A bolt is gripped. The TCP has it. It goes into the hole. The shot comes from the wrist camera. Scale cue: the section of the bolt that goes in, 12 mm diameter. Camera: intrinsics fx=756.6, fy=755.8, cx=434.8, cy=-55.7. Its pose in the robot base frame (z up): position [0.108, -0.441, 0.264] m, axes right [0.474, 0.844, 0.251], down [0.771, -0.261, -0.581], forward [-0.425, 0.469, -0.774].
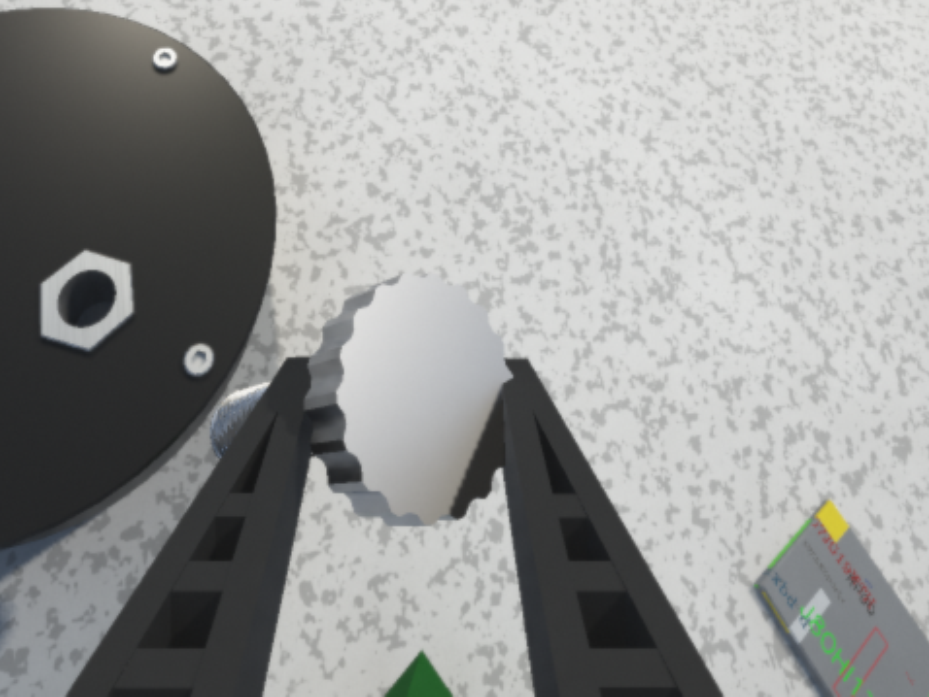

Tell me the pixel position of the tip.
(239, 428)
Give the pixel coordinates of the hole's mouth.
(87, 298)
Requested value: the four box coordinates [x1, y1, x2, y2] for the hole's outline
[57, 269, 116, 327]
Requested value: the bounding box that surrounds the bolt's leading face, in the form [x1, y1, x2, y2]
[209, 391, 268, 465]
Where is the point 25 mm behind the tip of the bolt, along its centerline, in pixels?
(305, 414)
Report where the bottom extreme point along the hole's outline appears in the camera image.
(79, 327)
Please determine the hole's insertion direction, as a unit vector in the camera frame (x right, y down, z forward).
[-0.25, 0.58, 0.77]
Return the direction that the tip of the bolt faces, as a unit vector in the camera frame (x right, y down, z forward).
[-0.59, 0.50, 0.64]
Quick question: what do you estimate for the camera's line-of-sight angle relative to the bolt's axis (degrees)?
24
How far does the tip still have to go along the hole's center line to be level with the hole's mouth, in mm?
Can't tell exactly from nearly end-on: roughly 29 to 52 mm. A look from the side would help.
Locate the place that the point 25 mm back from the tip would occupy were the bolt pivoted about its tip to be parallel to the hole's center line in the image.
(247, 414)
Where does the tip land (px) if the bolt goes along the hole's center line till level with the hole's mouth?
(230, 444)
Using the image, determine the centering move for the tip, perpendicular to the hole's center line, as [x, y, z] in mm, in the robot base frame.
[-43.4, -19.0, 0.0]
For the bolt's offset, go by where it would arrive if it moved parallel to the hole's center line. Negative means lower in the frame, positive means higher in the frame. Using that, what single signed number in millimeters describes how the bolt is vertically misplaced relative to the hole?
-28.5 mm
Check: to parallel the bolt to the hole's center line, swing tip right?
yes
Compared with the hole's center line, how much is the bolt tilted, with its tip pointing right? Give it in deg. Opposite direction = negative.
-21
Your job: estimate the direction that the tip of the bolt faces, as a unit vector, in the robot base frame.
[-0.17, -0.33, -0.93]
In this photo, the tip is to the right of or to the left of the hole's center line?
right
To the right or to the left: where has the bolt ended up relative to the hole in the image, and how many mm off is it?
To the right, 37.9 mm
